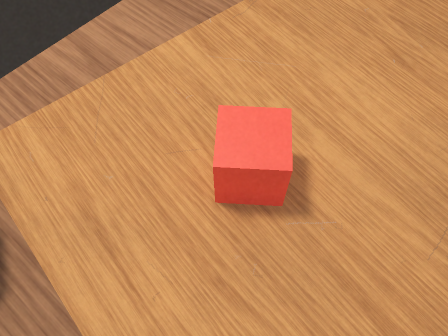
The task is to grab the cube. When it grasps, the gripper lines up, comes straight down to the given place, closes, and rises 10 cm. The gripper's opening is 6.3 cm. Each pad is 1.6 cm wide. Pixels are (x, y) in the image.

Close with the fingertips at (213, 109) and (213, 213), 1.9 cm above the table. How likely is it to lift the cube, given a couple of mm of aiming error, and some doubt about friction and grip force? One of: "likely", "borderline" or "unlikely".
likely
